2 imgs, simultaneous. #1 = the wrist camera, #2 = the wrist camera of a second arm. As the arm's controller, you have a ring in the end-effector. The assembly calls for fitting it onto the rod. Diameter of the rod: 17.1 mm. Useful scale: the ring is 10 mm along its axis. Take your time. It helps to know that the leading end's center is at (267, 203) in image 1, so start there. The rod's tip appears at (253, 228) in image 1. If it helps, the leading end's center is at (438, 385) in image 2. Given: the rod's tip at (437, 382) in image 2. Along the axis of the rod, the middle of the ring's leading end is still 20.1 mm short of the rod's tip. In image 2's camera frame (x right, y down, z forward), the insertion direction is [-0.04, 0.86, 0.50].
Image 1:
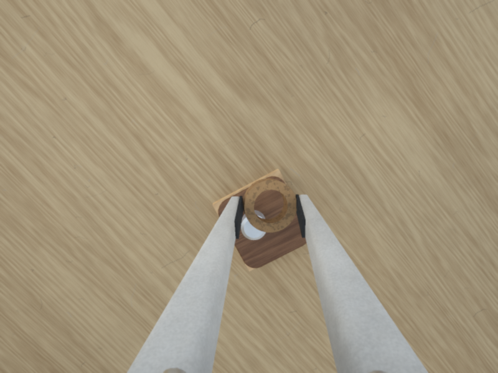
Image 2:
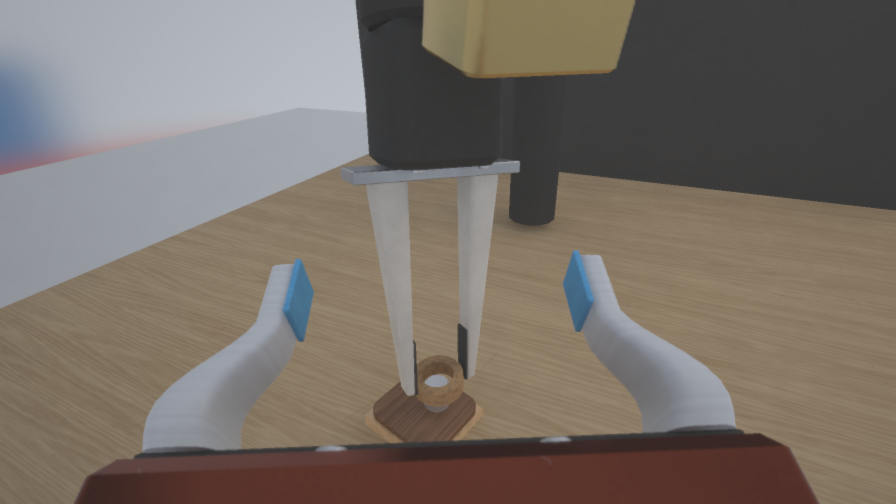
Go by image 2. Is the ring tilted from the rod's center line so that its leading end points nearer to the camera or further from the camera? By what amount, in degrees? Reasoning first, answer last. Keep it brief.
Leading end at (438, 385)
10 mm back along its center line: (437, 374)
If it were straight, that would be at (439, 373)
The difference has a component of 0.5 px nearer to the camera
At about 1.3 px/mm, that's 0.5 / 1.3 = 0.4 mm
Its tail end leans asin(0.4 / 10) = 2° that way, so its leading end points further from the camera
So: further, 2°

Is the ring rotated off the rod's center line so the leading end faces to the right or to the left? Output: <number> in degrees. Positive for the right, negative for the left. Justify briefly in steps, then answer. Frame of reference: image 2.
Leading end at (438, 385)
10 mm back along its center line: (437, 374)
If it were straight, that would be at (439, 373)
The difference has a component of 1.8 px to the left
At about 1.74 px/mm, that's 1.8 / 1.74 = 1.0 mm
Its tail end leans asin(1.0 / 10) = 6° that way, so its leading end points to the right
So: 6

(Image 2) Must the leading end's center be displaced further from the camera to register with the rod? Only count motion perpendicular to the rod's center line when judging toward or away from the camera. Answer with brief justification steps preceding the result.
Image 2: leading end at (438, 385), rod at (437, 382)
Image 1: leading end at (267, 203), rod at (253, 228)
Let g be the gap along the axis, d the offset away from image 2's camera, and s the offset to the right in image 2
s ≈ 1.1 mm
In image 2 it looks -2.0 mm out along the axis: 0.68 g + 0.73 d = -2.0
In image 1 it looks -14.1 mm out along the axis: 0.25 g + 0.87 d - 0.43 s = -14.1
Solving: g = 20.1 mm, d = -21.4 mm
So: yes
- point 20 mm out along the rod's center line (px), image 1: (254, 236)
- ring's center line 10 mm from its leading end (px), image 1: (270, 206)
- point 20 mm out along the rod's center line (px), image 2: (438, 359)
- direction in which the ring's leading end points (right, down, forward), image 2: [0.07, 0.84, 0.54]
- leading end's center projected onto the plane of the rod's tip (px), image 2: (438, 409)
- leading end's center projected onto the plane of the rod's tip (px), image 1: (266, 198)

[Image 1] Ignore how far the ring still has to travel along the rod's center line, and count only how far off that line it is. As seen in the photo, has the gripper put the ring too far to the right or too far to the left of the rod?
It has put it too far to the right.

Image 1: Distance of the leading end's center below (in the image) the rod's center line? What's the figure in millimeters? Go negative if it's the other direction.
-20.1

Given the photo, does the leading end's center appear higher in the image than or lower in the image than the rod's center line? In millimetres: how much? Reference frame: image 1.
higher, 20.1 mm
